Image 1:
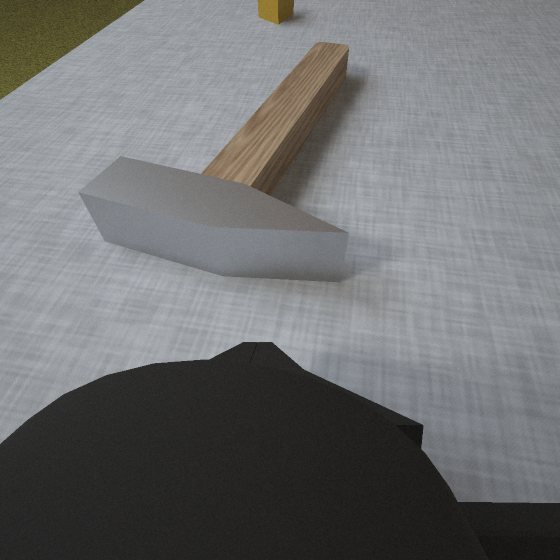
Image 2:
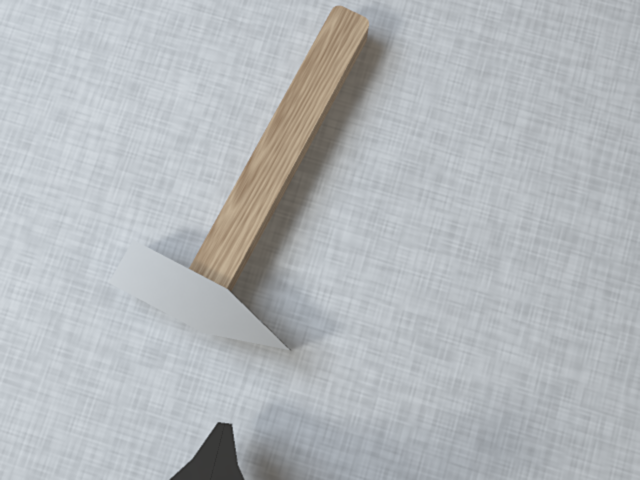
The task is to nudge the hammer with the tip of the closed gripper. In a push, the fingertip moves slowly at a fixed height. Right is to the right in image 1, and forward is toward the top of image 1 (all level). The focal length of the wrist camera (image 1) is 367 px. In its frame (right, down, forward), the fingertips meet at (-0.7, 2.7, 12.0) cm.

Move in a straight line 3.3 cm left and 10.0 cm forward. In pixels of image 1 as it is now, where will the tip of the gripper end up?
(200, 180)

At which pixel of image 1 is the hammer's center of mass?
(209, 206)

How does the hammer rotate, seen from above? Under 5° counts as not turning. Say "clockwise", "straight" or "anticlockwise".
straight

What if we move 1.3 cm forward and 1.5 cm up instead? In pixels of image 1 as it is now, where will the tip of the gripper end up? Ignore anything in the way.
(256, 303)
